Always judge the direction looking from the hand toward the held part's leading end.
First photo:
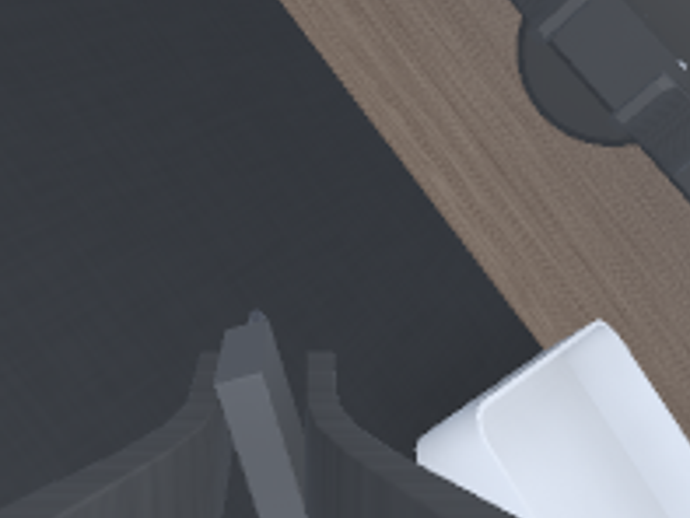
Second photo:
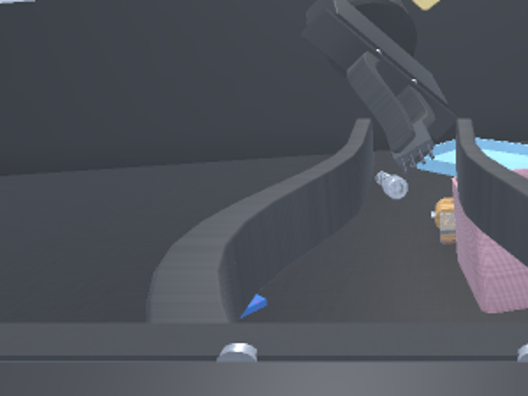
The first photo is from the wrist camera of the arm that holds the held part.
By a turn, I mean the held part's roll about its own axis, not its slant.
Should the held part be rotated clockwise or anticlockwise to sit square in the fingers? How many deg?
clockwise, 16°
